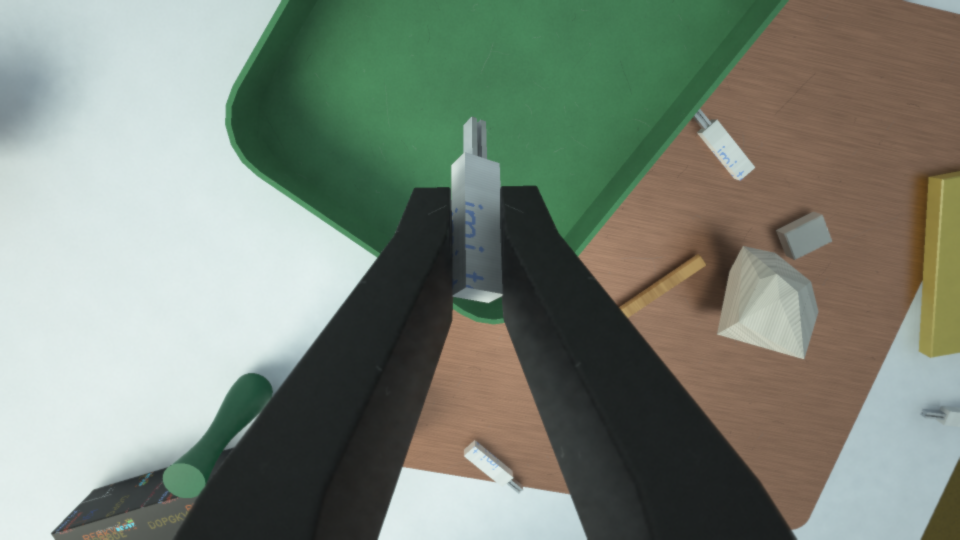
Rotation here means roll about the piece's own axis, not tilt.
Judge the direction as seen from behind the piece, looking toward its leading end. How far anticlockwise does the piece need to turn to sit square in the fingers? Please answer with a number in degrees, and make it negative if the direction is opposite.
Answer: 31
